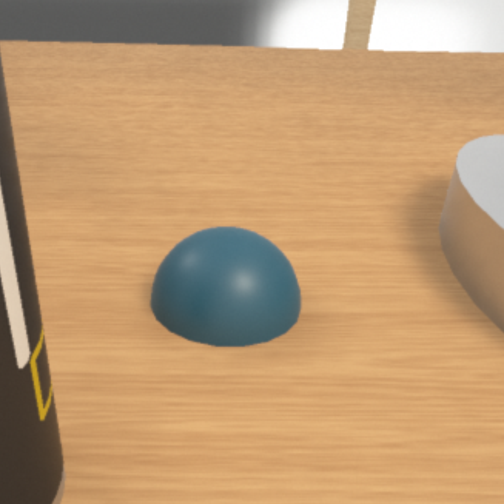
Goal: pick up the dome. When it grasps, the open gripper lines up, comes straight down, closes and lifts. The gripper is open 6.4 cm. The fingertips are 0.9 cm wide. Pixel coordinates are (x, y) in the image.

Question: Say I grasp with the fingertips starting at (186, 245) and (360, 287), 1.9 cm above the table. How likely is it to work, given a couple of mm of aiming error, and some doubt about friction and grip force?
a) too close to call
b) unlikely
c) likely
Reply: b
